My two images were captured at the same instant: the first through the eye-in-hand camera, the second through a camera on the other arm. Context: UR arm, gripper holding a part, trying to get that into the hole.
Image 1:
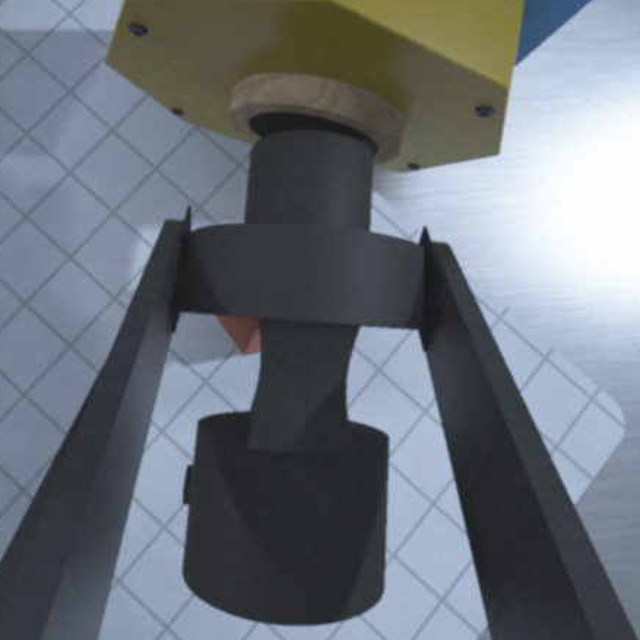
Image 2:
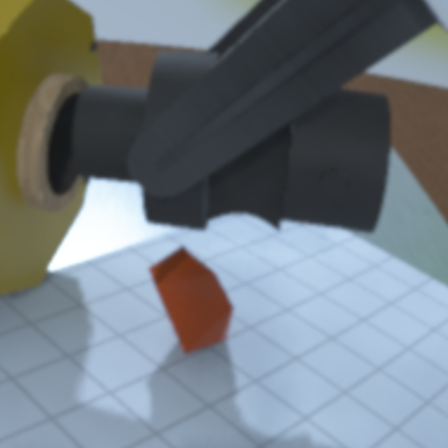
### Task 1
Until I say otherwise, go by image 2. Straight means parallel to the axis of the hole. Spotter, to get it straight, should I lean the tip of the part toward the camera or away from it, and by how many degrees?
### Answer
Away from the camera, 6°

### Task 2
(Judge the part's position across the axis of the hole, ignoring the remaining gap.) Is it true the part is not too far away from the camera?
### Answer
Yes

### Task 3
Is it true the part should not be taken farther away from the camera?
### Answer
No

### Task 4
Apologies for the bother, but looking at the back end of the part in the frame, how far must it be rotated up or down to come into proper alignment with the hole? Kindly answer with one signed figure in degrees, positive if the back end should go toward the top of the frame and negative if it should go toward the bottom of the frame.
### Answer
-6°

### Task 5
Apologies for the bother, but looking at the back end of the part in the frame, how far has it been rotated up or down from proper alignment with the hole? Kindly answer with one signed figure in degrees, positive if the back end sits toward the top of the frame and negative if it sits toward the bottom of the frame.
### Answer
+6°

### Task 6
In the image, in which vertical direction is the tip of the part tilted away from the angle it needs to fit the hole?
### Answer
Down

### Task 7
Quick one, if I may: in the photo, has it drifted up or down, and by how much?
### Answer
Up, 5 mm
